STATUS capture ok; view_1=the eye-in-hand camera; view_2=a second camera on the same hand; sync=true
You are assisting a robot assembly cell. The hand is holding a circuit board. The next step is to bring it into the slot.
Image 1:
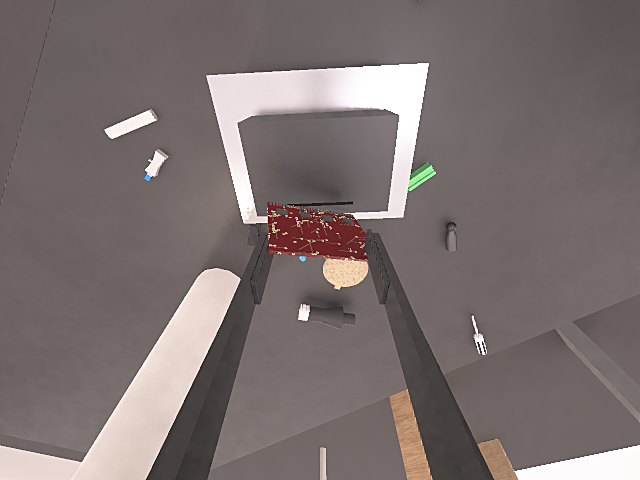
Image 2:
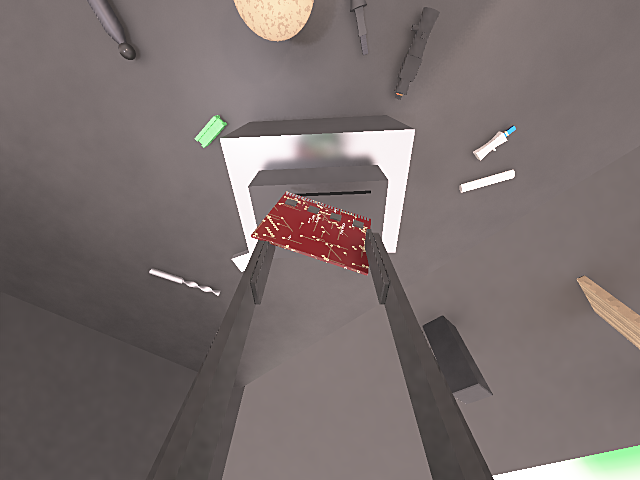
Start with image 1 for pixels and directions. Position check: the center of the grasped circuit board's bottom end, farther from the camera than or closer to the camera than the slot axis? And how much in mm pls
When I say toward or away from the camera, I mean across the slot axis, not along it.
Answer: Closer, 3 mm
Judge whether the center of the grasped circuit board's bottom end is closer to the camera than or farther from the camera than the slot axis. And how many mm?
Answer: Closer, 3 mm
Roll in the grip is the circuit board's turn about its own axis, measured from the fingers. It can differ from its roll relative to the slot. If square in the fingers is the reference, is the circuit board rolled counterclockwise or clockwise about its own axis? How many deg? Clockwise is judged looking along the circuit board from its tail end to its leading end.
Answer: Clockwise, 14°
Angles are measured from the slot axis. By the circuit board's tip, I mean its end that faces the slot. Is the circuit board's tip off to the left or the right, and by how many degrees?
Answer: The left, 11°
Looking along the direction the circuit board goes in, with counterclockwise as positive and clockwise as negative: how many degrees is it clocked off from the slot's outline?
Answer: -17°
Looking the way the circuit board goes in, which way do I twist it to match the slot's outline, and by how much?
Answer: Counterclockwise, 17°
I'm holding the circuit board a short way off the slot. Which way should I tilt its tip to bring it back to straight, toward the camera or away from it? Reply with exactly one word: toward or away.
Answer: toward
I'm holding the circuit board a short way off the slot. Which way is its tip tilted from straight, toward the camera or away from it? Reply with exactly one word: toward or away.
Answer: away
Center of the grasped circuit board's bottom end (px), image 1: (311, 209)
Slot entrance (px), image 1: (311, 204)
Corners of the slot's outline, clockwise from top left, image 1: (270, 204), (352, 201), (352, 204), (271, 207)
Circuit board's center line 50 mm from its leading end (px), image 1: (329, 253)
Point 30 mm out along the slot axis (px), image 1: (310, 226)
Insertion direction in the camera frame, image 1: [0.00, -0.55, 0.83]
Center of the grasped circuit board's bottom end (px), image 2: (328, 206)
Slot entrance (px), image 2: (328, 193)
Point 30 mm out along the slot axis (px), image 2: (330, 213)
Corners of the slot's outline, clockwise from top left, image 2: (286, 194), (370, 190), (370, 193), (287, 197)
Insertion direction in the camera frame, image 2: [0.00, -0.55, 0.83]
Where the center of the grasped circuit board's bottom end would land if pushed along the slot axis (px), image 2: (327, 197)
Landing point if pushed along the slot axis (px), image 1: (312, 200)
